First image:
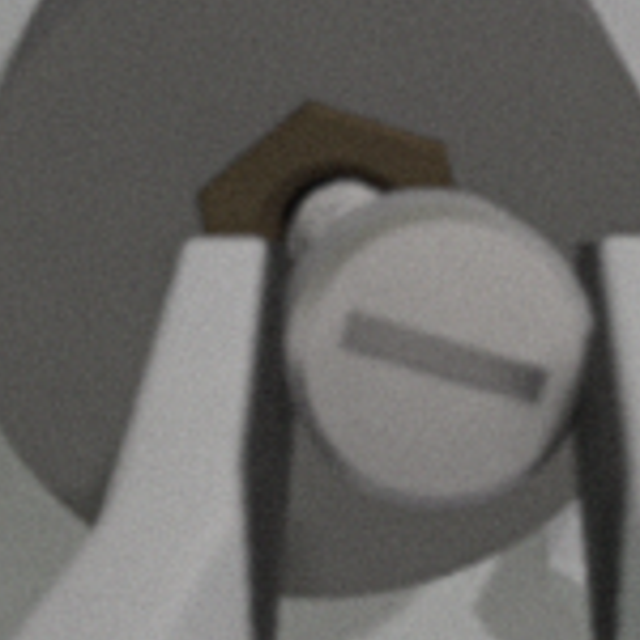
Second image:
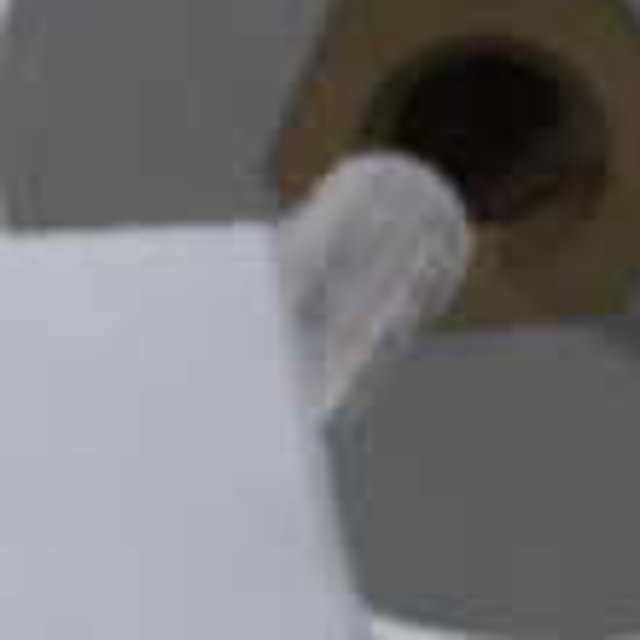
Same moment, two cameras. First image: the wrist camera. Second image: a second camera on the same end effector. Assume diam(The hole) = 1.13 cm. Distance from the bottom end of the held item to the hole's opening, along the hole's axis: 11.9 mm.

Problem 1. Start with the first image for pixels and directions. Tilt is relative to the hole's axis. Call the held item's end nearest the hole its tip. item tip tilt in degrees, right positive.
-5

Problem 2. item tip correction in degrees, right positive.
5

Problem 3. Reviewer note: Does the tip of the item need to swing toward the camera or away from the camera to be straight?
The tip needs to swing 13° toward the camera.

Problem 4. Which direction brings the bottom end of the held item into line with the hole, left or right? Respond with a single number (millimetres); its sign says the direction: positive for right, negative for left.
-0.9

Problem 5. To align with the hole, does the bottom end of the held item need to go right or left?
Left

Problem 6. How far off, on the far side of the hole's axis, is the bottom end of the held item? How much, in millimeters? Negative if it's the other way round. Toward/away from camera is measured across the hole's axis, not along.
-4.5

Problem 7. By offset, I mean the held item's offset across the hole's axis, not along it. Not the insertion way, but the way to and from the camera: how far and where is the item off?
4.5 mm too close to the camera
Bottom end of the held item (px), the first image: [345, 238]
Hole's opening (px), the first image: [336, 239]
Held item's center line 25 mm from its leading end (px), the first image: [380, 280]
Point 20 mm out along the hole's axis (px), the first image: [342, 324]
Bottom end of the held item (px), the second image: [389, 234]
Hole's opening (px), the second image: [483, 156]
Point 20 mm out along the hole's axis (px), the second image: [460, 315]
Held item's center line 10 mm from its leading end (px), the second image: [332, 300]
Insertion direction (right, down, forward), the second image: [0.18, -0.61, 0.78]
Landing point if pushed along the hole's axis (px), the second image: [406, 143]
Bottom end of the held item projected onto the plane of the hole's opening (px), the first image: [341, 192]
